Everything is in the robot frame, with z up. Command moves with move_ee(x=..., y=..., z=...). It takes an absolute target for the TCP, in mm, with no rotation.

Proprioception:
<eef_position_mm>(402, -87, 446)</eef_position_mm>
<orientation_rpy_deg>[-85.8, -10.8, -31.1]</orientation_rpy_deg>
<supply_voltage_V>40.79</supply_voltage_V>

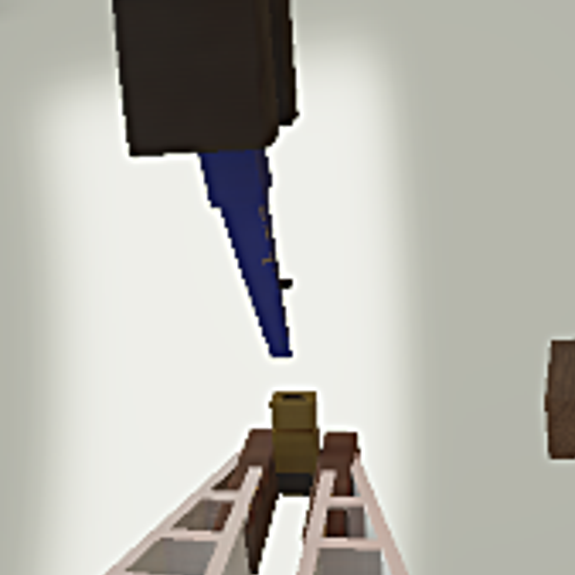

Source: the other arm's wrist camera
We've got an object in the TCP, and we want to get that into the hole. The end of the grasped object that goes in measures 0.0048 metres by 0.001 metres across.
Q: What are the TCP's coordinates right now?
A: (402, -87, 446)
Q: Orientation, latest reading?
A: [-85.8, -10.8, -31.1]
